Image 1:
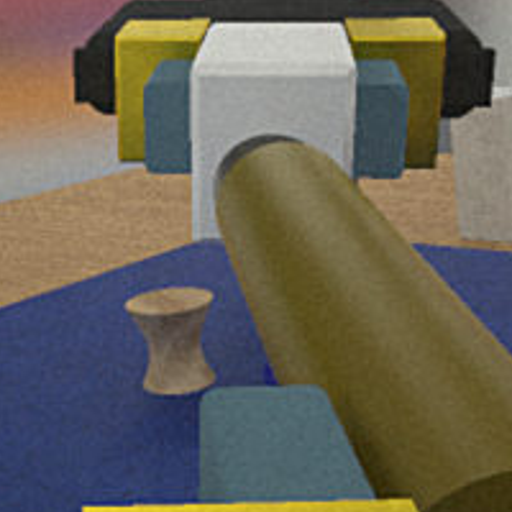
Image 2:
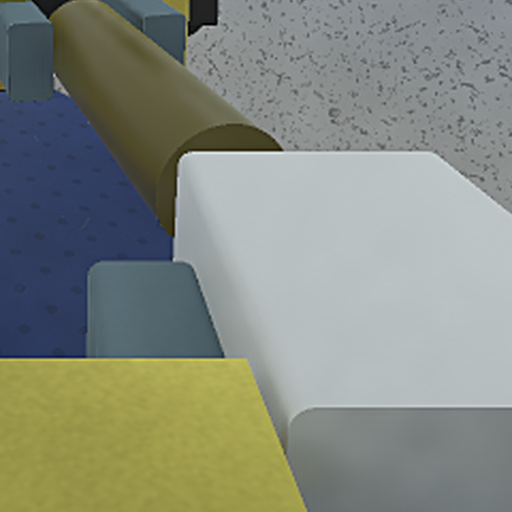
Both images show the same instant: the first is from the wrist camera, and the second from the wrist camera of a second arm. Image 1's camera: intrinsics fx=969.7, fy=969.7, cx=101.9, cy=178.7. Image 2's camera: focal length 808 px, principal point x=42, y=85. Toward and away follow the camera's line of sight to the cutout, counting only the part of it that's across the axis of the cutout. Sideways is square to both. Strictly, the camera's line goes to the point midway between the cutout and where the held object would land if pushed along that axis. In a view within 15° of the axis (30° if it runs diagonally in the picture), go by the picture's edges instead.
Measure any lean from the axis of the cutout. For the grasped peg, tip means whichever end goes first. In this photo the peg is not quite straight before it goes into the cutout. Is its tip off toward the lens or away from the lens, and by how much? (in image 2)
Away from the lens, 7°
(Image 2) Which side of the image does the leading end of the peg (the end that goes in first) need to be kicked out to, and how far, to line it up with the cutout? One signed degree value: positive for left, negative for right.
9°
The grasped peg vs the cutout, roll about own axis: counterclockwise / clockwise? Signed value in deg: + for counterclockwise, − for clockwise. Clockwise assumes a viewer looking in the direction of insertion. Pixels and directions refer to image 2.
-6
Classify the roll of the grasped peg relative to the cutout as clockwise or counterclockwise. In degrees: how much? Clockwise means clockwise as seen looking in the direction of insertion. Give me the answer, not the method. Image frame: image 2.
6° clockwise
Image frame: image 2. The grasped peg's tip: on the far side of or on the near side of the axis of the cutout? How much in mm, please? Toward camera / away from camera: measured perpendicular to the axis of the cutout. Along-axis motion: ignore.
7.7 mm to the near side
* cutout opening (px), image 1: x=272, y=191
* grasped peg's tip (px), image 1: x=283, y=208
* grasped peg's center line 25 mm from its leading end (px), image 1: x=314, y=258
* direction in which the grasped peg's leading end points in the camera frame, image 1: [-0.02, -0.29, 0.96]
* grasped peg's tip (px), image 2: x=223, y=190
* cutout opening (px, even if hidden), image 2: x=284, y=327
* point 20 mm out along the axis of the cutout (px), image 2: x=249, y=257
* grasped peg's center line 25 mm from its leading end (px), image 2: x=174, y=137
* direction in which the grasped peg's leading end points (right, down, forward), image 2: [0.20, 0.31, -0.93]
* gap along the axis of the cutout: 30.4 mm
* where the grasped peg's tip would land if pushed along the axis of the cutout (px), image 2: x=270, y=280
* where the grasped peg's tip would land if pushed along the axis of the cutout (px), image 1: x=284, y=158
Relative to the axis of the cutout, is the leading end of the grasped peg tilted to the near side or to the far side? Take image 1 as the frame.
far side
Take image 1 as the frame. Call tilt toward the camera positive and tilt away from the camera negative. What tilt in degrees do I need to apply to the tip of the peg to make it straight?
+2°
